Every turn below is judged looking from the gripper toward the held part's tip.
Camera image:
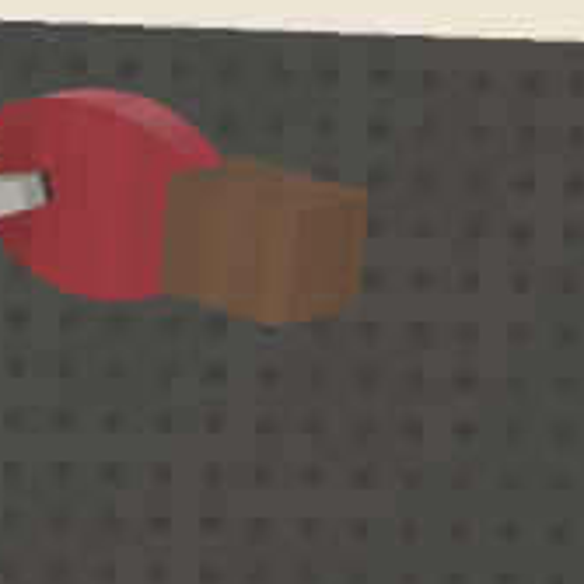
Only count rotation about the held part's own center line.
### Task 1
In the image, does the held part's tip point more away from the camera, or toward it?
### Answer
Toward
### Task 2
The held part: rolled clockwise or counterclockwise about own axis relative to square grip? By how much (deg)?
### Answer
5.8 degrees counterclockwise
